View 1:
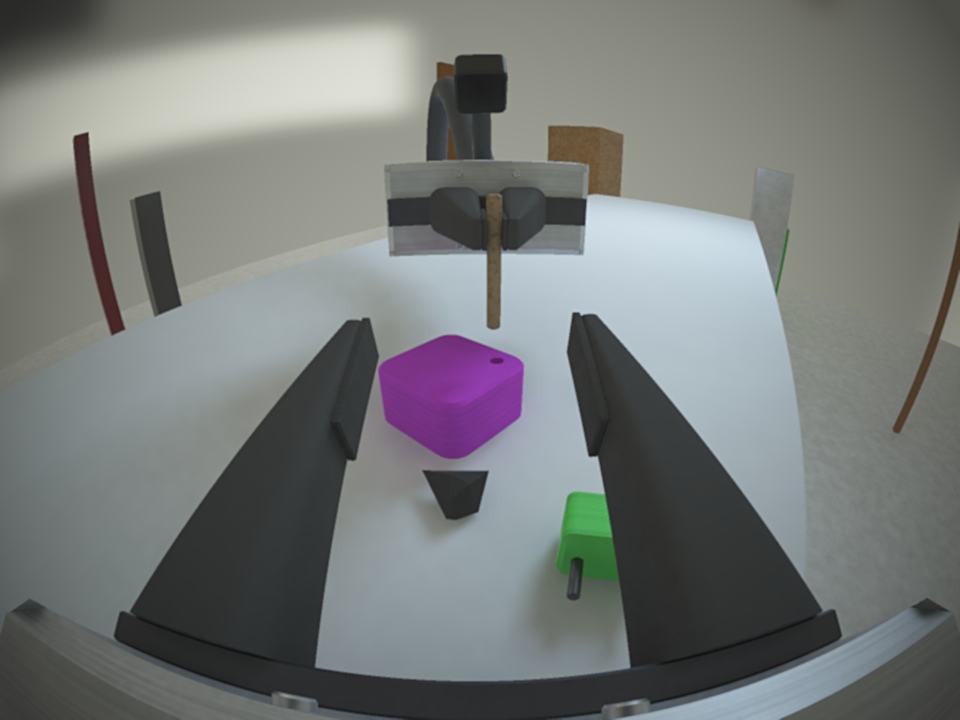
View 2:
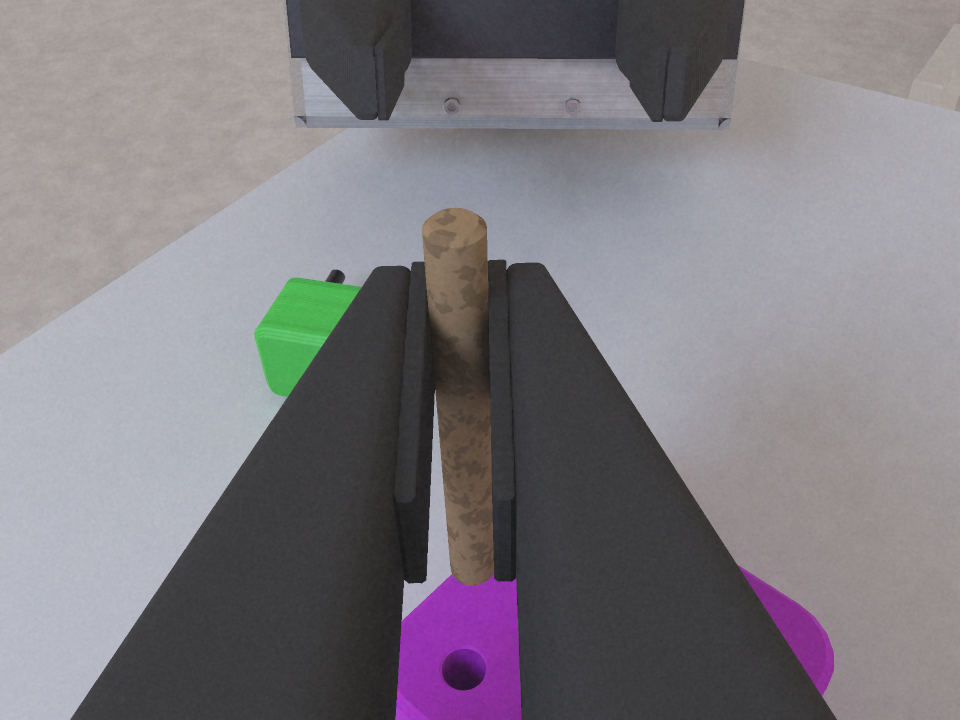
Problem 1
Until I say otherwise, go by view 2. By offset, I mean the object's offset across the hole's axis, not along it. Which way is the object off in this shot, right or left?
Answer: It's off to the right.

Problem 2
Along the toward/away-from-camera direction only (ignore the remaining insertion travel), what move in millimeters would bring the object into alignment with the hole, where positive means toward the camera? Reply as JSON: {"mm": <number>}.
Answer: {"mm": 5}
